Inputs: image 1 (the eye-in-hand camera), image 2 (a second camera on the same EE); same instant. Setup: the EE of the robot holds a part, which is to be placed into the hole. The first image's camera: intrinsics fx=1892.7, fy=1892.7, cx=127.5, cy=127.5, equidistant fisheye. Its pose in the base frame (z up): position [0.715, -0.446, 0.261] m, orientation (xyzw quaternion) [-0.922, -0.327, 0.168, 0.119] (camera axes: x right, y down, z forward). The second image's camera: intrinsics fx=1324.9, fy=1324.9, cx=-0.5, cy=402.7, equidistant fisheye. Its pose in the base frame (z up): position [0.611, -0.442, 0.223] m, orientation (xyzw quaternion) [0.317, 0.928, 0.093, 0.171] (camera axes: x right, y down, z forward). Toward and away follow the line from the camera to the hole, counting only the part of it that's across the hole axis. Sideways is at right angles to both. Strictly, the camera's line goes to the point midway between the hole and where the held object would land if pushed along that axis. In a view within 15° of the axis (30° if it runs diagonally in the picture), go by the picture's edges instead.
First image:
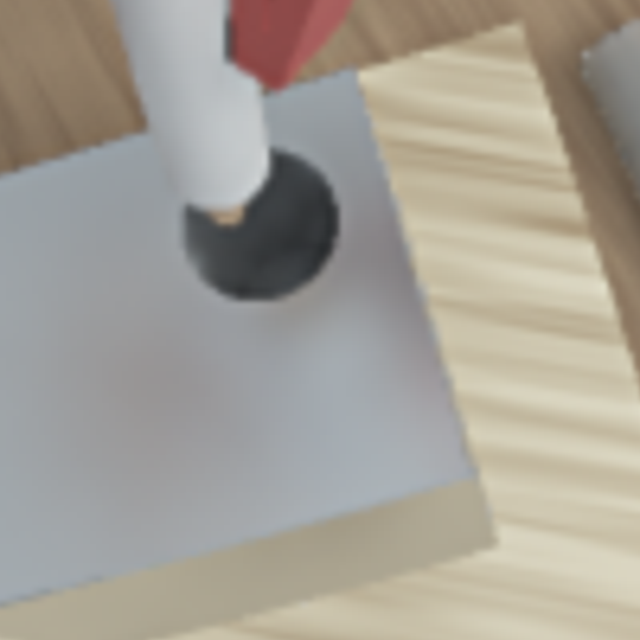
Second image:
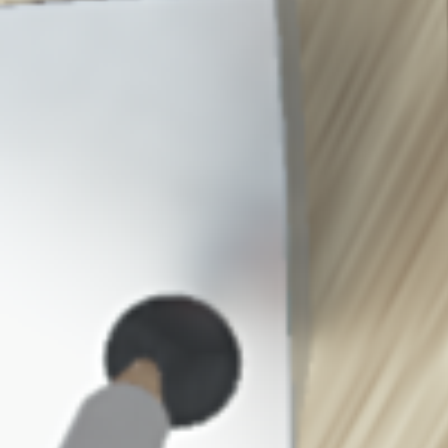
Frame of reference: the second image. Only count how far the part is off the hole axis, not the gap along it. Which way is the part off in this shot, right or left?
It's off to the left.
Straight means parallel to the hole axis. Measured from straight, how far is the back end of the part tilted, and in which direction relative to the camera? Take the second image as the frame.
6°, away from the camera
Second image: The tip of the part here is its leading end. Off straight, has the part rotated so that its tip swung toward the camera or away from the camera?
Toward the camera
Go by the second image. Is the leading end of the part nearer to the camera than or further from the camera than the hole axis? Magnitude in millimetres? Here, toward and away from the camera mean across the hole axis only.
1.3 mm nearer
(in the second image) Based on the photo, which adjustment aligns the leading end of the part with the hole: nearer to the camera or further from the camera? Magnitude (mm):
1.3 mm further
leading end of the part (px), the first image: (230, 226)
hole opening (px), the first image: (259, 224)
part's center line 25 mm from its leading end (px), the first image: (211, 142)
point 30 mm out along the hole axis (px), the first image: (205, 132)
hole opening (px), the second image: (171, 363)
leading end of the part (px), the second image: (151, 356)
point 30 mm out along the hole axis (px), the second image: (130, 439)
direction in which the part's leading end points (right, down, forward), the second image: [0.25, -0.39, 0.89]
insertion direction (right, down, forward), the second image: [0.26, -0.28, 0.92]
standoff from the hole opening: 6.2 mm
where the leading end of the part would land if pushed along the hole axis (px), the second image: (159, 343)
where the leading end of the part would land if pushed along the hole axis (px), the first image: (241, 242)
